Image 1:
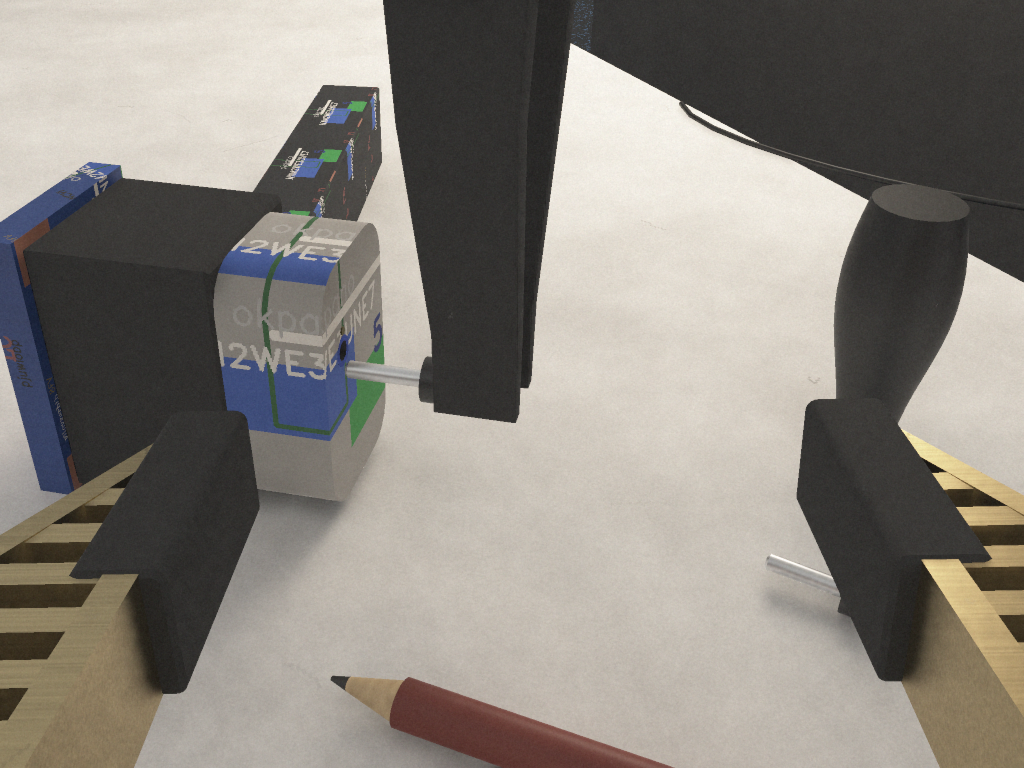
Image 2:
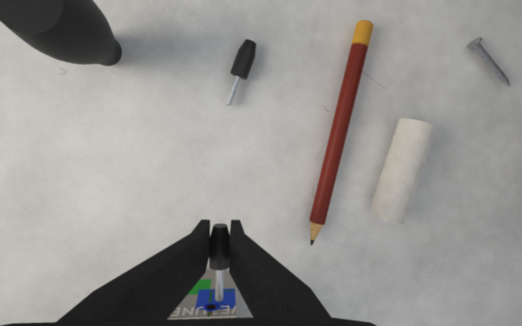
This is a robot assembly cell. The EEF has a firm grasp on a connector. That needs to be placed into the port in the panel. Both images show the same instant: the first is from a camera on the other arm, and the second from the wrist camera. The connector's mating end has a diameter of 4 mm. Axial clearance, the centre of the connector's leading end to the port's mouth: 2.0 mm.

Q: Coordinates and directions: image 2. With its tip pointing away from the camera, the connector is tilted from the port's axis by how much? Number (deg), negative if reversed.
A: 0

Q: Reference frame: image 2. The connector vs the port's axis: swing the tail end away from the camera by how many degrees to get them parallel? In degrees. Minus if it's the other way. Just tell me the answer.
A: 0

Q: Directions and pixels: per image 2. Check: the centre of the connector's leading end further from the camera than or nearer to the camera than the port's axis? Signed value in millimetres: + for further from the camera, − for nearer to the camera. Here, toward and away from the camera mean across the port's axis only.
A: 2

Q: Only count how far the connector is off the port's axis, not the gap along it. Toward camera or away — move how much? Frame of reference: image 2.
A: 2 mm toward the camera.

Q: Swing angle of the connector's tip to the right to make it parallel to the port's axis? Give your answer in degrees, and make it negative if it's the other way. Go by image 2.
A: 0
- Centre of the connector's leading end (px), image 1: [347, 368]
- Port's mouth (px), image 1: [343, 350]
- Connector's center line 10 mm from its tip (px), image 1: [390, 374]
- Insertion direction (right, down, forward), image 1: [-0.98, -0.13, 0.15]
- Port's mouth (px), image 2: [211, 307]
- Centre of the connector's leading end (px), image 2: [219, 300]
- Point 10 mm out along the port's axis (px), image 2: [211, 287]
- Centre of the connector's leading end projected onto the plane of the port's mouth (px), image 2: [218, 304]
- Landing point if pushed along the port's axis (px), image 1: [338, 367]

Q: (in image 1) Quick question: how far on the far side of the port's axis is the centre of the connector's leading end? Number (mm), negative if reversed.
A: -2
